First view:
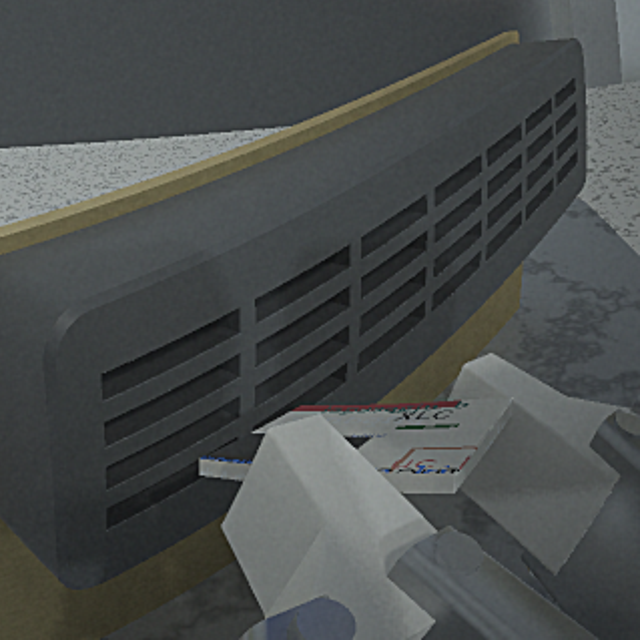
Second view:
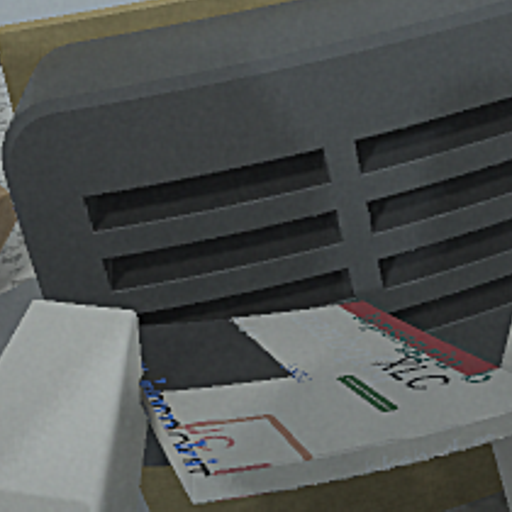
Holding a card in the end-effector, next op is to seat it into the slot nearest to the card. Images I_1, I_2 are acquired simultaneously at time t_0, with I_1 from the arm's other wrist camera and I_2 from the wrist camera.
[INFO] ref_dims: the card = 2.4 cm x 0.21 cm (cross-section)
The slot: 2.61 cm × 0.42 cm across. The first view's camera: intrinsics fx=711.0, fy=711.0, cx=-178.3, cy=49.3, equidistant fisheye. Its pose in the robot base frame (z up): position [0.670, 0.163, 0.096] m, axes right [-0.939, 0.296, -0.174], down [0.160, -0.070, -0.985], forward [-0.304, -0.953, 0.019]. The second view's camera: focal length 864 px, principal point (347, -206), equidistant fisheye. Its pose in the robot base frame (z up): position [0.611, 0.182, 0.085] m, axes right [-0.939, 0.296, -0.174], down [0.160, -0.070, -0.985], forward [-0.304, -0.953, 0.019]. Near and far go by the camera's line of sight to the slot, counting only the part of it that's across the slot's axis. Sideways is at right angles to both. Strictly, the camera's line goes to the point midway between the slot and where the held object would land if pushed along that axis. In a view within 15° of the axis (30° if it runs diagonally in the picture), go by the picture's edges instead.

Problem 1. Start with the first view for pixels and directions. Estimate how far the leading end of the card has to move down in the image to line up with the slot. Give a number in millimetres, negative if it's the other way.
0.0
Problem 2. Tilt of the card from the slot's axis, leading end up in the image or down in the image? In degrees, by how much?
Down, 18°
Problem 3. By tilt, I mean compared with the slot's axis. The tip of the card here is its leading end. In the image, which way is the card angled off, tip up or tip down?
Tip down
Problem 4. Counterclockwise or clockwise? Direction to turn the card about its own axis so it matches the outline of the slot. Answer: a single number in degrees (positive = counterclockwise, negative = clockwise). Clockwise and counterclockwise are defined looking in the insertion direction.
12
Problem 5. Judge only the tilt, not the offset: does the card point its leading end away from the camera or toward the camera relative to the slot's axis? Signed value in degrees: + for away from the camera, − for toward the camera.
0
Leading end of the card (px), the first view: (254, 438)
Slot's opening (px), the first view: (178, 399)
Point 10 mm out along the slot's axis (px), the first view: (224, 423)
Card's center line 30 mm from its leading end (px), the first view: (473, 440)
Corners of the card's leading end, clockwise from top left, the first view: (198, 458), (299, 405), (300, 419), (198, 475)
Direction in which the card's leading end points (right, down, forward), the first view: [-0.38, 0.31, 0.87]
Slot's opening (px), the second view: (223, 254)
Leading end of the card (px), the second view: (242, 327)
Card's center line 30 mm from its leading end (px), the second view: (378, 443)
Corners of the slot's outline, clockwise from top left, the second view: (102, 260), (336, 210), (343, 242), (112, 292)
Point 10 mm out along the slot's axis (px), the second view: (234, 297)
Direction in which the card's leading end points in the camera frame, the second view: [-0.38, 0.31, 0.87]
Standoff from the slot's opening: 15.7 mm
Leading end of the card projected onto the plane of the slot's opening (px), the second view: (224, 254)
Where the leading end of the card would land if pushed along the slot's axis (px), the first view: (178, 399)
